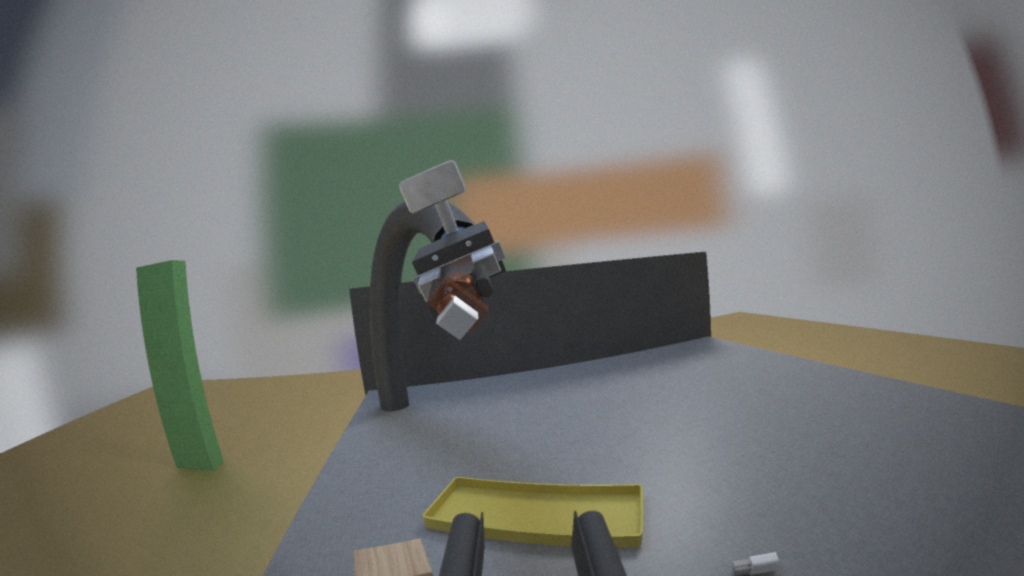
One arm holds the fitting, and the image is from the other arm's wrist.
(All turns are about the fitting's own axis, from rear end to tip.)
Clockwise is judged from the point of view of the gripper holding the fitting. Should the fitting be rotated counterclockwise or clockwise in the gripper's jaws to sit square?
counterclockwise

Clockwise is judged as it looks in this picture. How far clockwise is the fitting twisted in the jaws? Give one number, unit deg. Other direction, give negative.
-29

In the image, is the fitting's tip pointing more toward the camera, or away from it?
toward

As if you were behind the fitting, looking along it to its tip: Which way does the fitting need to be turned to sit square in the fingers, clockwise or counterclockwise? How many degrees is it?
counterclockwise, 29°
